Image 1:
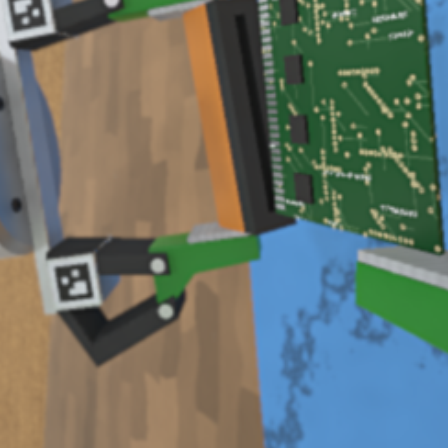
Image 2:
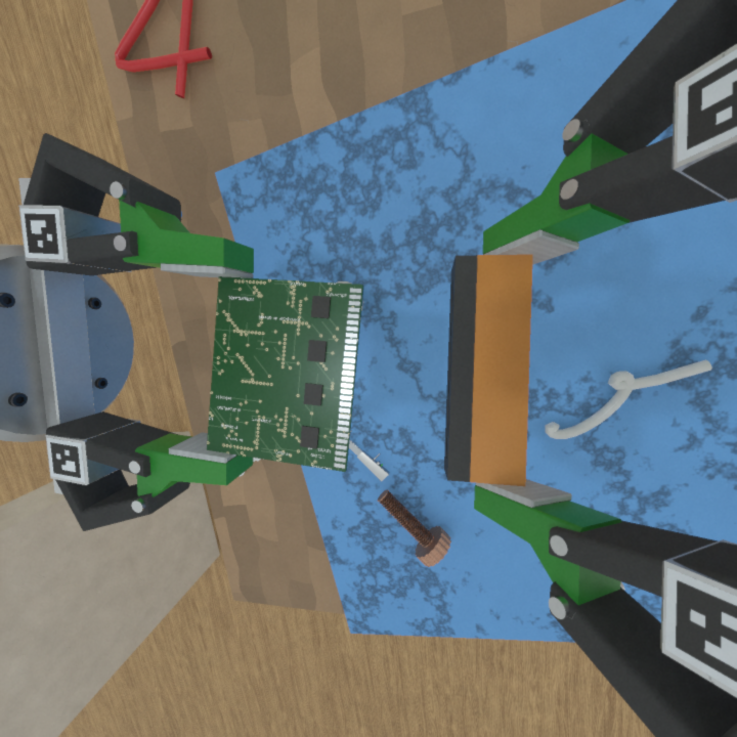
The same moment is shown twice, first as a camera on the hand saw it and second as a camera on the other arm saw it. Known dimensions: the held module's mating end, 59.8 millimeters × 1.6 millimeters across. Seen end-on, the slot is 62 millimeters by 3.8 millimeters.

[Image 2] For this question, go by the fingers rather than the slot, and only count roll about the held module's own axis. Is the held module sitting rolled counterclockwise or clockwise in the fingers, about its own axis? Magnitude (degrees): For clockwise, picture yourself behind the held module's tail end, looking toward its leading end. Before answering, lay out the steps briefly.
Across its leading end, its midline runs from (346, 468) to (363, 288)
Square in the fingers, that would run from (349, 464) to (360, 286)
So it's rolled about 8° counterclockwise
So: Counterclockwise, 8°

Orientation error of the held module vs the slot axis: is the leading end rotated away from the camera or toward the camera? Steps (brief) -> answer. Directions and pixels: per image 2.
If it were straight, the held module would be seen about 101° from end-on
It's seen about 103° from end-on
Its tail end leans 103 - 101 = 2° away from the camera, so its leading end points toward the camera
So: Toward

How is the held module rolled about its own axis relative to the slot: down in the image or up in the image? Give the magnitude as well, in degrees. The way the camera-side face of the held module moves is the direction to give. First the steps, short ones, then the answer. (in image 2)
Across its leading end, its midline runs from (346, 468) to (363, 288)
Matched to the slot, that would run from (345, 470) to (364, 289)
So it's rolled about 3° down in the image
So: Down, 3°

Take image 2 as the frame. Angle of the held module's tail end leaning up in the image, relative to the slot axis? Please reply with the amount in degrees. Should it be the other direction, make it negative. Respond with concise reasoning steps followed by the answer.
Leading end at (354, 379)
50 mm back along its center line: (214, 364)
If it were straight, that would be at (209, 373)
The difference has a component of 9.5 px up in the image
At about 2.92 px/mm, that's 9.5 / 2.92 = 3.3 mm
Its tail end leans asin(3.3 / 50) = 4° that way, so its leading end points down in the image
So: 4

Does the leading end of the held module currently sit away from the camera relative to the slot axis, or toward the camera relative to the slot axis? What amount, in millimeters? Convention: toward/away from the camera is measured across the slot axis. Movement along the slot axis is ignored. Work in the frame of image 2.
Toward, 14.4 mm

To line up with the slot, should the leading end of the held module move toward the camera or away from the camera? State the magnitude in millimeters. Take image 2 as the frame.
Away, 14.4 mm

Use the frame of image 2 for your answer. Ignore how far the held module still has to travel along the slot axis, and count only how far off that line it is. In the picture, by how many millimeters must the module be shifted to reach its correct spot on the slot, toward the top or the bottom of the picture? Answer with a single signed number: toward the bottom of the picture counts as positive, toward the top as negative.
-4.9 mm

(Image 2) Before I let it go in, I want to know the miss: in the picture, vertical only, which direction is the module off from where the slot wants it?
Down
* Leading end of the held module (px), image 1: (268, 95)
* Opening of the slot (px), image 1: (256, 112)
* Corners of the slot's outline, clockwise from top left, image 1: (234, 14), (244, 13), (279, 210), (268, 213)
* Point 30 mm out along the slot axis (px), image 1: (316, 107)
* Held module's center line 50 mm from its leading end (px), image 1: (429, 91)
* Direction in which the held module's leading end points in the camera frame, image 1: [-0.45, 0.01, 0.89]
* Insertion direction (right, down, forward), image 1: [-0.41, 0.07, 0.91]
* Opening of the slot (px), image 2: (449, 368)
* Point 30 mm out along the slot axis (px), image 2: (364, 365)
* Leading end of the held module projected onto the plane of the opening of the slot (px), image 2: (453, 383)
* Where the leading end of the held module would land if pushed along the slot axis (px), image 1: (213, 103)

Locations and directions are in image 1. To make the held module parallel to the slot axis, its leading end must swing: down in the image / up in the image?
Down

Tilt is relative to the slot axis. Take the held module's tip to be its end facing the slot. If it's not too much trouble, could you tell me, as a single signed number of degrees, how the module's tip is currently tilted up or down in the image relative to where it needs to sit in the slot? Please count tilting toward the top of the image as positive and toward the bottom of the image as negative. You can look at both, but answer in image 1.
+4°
